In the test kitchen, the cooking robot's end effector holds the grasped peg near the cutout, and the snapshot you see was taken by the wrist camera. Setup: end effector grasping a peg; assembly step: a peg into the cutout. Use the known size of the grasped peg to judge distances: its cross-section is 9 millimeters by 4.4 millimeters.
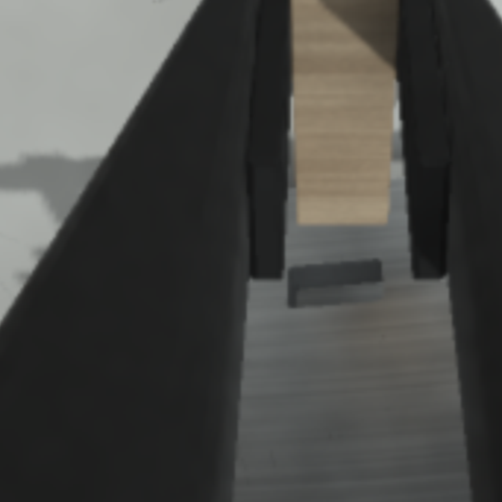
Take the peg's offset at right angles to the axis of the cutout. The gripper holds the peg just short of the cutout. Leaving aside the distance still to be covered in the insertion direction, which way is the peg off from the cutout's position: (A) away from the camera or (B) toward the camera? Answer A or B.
A
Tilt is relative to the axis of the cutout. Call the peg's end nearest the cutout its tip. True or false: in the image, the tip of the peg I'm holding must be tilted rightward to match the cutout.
True
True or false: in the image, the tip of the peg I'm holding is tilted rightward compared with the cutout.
False
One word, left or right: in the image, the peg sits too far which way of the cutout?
right
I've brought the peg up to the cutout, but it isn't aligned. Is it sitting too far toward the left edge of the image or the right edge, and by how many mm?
The right edge, 3.2 mm
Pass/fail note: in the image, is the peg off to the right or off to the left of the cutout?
Off to the right
